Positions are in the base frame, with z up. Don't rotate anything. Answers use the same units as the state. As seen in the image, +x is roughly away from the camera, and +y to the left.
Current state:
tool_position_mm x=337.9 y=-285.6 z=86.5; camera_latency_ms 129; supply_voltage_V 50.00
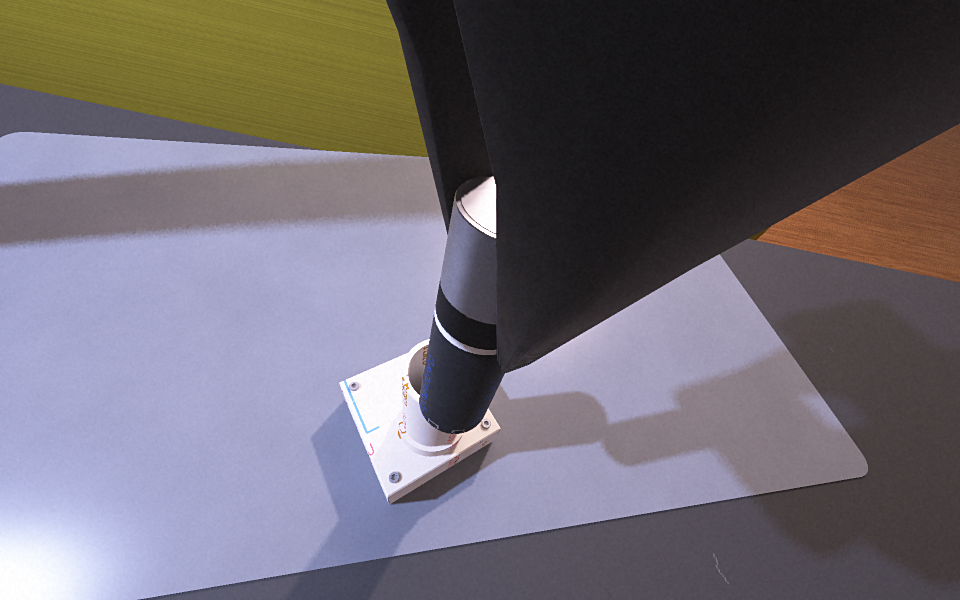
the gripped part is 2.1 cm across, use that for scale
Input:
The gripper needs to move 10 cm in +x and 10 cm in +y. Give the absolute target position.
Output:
x=437.9 y=-185.6 z=86.5
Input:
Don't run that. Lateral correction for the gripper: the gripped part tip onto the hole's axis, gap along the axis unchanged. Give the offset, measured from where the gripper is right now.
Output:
x=15.0 y=4.4 z=0.0
